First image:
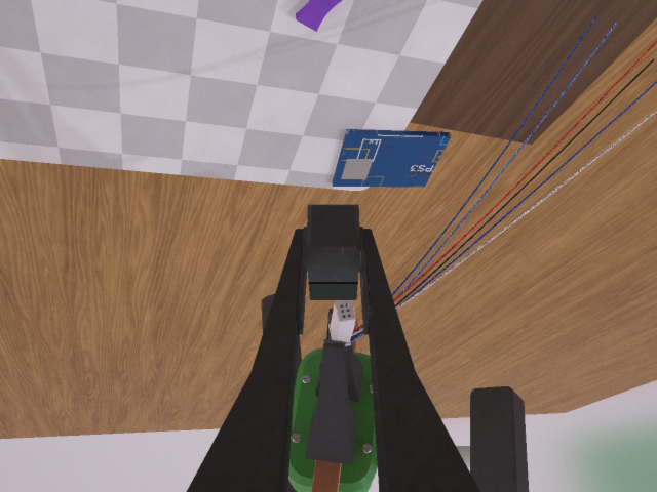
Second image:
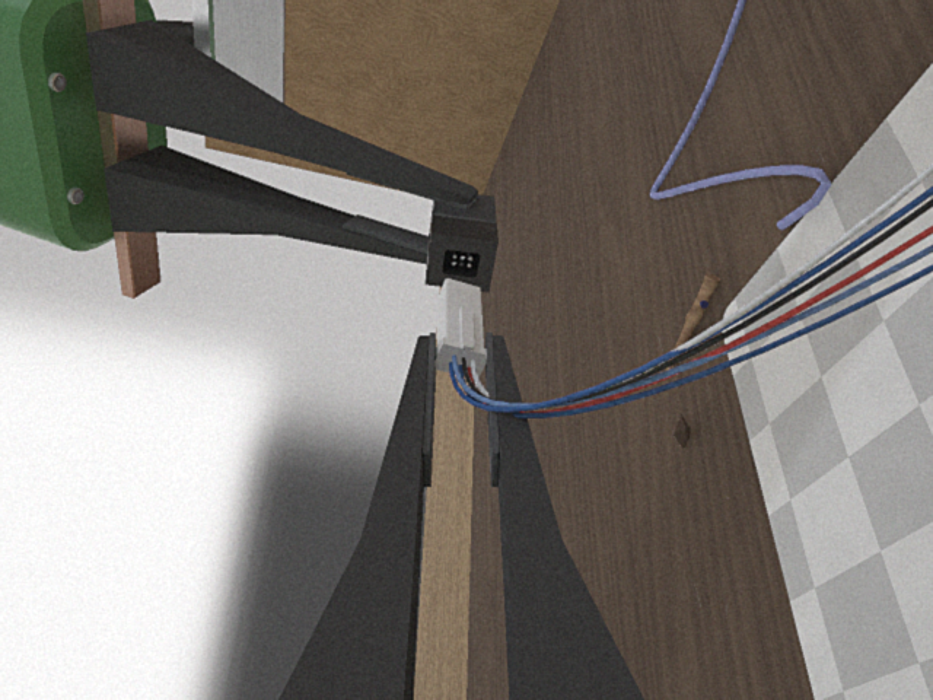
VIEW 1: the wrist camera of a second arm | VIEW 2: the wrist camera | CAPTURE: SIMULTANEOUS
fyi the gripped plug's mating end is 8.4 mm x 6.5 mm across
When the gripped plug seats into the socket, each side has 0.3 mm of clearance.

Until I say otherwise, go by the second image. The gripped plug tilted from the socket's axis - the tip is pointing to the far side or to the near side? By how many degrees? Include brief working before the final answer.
If it were straight, the gripped plug would be seen about 31° from end-on
It's seen about 35° from end-on
Its rear end leans 35 - 31 = 4° to the far side, so its tip points to the near side
So: 4 degrees to the near side

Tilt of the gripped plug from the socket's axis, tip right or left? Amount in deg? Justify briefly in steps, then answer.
Tip at (459, 293)
20 mm back along its center line: (460, 349)
If it were straight, that would be at (458, 343)
The difference has a component of 1.5 px right
At about 4.84 px/mm, that's 1.5 / 4.84 = 0.3 mm
Its rear end leans asin(0.3 / 20) = 1° that way, so its tip points left
So: 1 degree left

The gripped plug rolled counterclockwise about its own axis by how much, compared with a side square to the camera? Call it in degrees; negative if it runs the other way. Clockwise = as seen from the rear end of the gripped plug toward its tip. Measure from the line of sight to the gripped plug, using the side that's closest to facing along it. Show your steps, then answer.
Across its tip, its midline runs from (441, 288) to (476, 298)
Square to the camera, that would run from (440, 293) to (477, 293)
So it's rolled about 21° clockwise
So: -21

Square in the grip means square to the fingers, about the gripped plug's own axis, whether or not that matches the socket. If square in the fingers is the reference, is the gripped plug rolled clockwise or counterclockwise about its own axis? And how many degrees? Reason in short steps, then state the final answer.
Across its tip, its midline runs from (441, 288) to (476, 298)
Square in the fingers, that would run from (440, 293) to (477, 293)
So it's rolled about 20° clockwise
So: 20 degrees clockwise

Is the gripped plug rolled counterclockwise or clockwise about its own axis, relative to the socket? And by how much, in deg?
12 degrees clockwise

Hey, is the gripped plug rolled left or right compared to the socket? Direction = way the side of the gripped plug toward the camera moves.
Right

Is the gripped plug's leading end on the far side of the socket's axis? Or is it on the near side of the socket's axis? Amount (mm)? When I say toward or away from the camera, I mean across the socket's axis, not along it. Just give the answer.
4.4 mm to the near side

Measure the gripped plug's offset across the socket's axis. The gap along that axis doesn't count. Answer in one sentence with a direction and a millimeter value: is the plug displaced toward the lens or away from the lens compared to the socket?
It is displaced 4.4 mm toward the lens.
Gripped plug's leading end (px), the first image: (345, 310)
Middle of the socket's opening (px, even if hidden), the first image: (333, 277)
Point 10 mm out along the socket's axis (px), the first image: (333, 291)
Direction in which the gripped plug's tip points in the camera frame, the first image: [0.08, -0.53, -0.84]
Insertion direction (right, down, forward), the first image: [0.00, -0.55, -0.83]
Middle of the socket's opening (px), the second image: (461, 263)
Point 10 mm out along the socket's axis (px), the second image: (461, 283)
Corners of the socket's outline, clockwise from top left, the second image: (445, 249), (480, 253), (476, 278), (441, 273)
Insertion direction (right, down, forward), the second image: [-0.01, -0.57, 0.82]
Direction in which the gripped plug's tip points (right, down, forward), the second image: [-0.03, -0.63, 0.78]
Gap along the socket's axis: 22.3 mm
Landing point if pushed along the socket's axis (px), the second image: (459, 248)
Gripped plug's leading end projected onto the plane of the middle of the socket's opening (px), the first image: (346, 279)
